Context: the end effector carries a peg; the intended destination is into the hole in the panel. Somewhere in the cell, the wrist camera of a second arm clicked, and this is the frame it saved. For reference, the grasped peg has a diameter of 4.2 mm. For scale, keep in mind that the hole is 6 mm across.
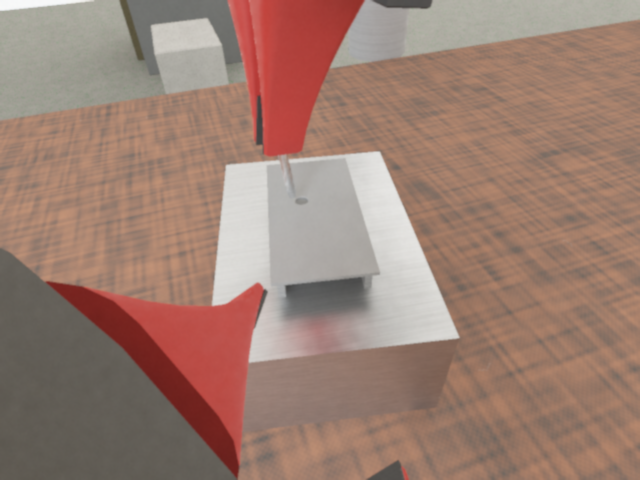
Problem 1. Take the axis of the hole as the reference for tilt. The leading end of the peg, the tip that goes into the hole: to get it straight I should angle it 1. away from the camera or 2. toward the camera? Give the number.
1

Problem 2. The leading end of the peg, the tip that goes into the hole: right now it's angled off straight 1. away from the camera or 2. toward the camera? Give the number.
2

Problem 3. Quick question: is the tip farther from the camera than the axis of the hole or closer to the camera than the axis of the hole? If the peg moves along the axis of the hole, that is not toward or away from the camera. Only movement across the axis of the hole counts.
Closer

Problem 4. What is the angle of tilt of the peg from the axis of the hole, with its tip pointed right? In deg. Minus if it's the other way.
7

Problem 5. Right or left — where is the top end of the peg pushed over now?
It is pushed over to the left.

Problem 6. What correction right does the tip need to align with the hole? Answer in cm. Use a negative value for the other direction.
0.40

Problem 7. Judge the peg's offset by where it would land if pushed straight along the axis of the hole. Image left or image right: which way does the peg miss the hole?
Image left

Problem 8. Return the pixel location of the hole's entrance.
(301, 200)

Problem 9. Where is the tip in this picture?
(292, 196)

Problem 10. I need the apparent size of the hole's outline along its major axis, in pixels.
13 px

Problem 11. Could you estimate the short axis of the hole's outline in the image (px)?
8 px

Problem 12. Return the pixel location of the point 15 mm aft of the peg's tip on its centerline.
(285, 166)

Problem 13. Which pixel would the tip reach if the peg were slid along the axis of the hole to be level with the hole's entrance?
(293, 203)
